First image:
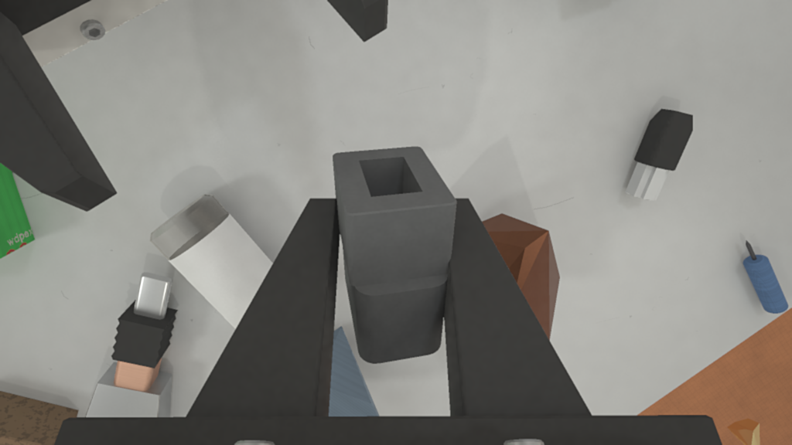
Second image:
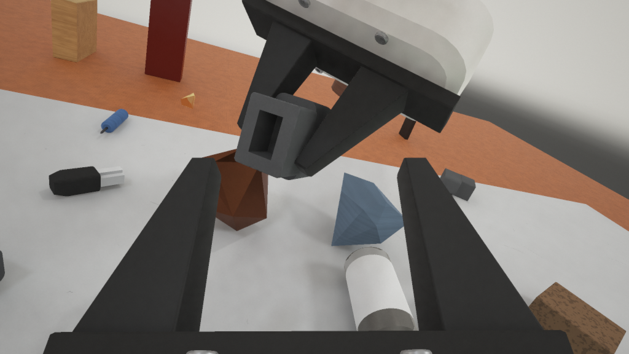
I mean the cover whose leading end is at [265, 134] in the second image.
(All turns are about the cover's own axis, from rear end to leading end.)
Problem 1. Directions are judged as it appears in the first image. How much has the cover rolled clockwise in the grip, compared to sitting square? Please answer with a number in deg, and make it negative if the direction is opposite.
-12

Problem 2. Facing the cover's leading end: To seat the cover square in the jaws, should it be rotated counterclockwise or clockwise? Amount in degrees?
Clockwise, 12°

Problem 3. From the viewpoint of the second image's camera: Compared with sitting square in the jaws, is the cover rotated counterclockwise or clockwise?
Counterclockwise

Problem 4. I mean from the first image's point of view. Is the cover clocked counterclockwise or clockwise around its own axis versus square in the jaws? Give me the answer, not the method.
Counterclockwise
